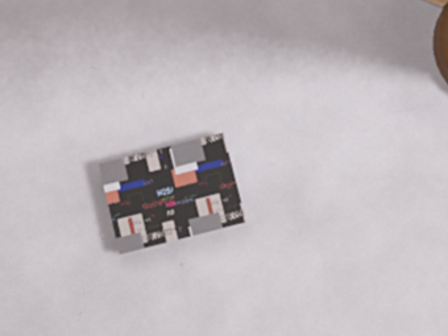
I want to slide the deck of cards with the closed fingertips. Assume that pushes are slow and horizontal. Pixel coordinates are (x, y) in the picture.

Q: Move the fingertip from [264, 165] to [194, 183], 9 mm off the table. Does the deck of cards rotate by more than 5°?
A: No
